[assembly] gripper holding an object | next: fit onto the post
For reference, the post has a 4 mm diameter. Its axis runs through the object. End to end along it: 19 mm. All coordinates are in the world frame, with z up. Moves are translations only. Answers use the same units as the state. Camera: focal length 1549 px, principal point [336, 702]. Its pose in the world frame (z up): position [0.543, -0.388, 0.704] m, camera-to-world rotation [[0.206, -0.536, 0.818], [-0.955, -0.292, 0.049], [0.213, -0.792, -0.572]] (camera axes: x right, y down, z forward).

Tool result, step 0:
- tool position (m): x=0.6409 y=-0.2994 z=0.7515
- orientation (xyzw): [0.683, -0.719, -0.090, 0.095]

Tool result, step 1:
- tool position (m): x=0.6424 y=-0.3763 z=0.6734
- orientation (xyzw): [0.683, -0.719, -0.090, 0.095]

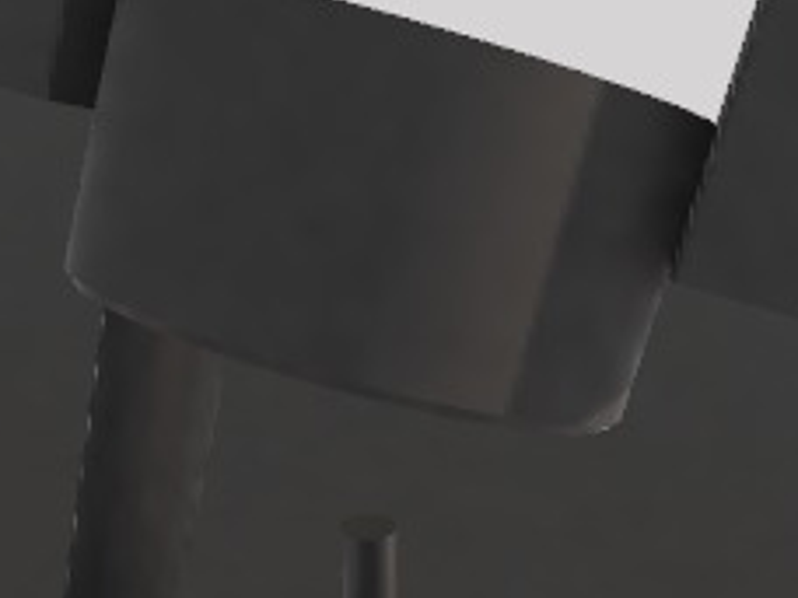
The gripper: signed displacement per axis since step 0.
x=0.0015 y=-0.0769 z=-0.0781
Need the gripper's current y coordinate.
-0.3763 m
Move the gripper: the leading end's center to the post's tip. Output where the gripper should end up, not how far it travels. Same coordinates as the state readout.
x=0.6433 y=-0.3809 z=0.6605
